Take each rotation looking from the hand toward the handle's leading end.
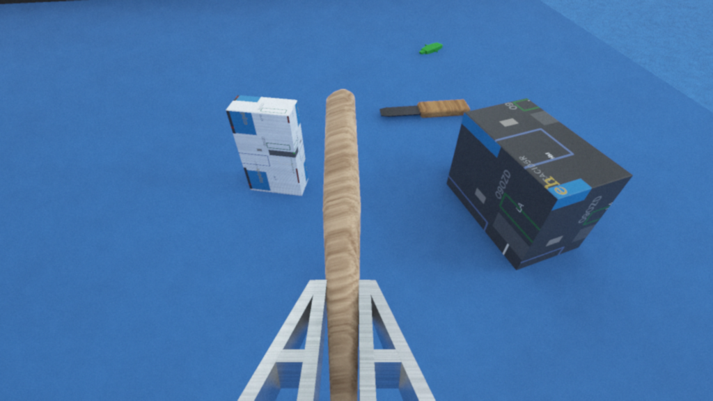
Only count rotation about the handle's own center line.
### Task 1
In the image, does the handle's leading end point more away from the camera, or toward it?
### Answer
Away
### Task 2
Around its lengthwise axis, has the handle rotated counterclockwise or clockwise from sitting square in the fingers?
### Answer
Counterclockwise
